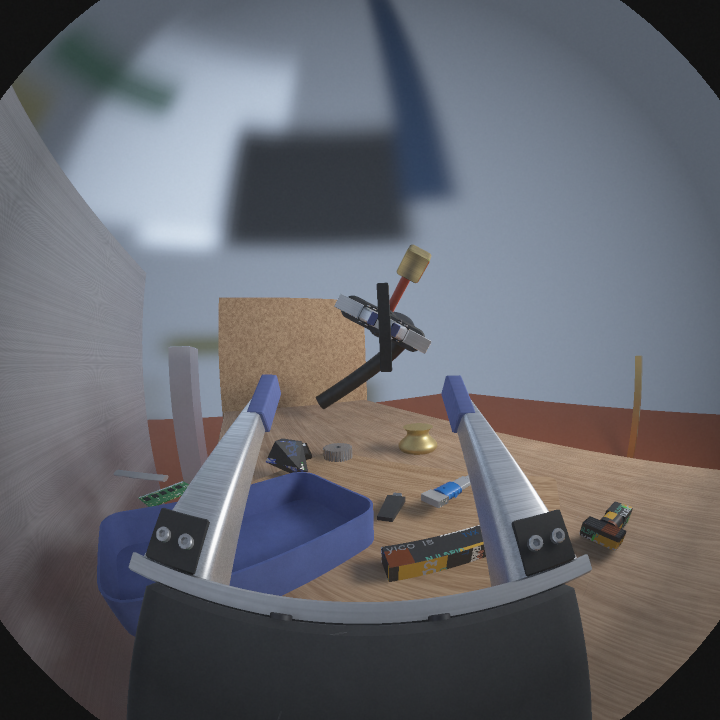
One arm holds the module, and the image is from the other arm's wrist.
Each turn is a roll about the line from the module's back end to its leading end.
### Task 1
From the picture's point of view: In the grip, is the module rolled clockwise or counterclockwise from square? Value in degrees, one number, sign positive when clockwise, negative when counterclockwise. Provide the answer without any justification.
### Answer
-30
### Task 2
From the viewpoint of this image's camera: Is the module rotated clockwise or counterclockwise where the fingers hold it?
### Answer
counterclockwise
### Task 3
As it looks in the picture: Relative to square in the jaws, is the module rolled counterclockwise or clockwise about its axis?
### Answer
counterclockwise
